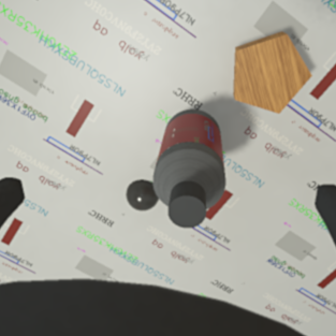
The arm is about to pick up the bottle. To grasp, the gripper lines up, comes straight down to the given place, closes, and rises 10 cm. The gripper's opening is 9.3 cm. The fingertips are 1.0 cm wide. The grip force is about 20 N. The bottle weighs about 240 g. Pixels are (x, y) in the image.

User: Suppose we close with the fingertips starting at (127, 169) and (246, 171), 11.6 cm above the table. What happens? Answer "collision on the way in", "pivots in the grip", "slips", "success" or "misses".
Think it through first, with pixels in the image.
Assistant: Way in: clear.
The fingers overlap it by 3.0 cm from their tips.
They meet a corner or a slope.
That's too steep for friction to hold.
Answer: slips
